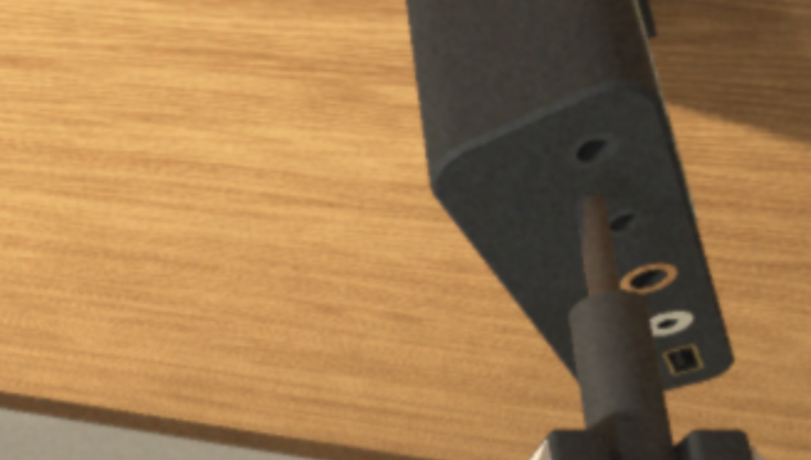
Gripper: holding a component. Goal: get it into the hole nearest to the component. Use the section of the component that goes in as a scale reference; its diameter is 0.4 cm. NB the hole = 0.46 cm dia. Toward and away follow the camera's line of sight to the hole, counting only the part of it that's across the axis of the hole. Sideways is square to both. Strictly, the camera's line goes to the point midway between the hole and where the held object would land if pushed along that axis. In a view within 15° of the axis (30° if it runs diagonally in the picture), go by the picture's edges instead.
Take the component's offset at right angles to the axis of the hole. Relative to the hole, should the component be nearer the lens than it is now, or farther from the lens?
Nearer

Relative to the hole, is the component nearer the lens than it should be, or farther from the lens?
Farther

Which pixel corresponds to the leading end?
(589, 199)

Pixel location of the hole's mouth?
(593, 150)

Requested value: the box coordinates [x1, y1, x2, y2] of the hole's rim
[576, 138, 609, 161]

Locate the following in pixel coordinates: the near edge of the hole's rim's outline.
(590, 140)

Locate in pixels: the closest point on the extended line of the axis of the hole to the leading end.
(601, 188)

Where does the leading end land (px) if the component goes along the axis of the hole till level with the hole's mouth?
(581, 162)
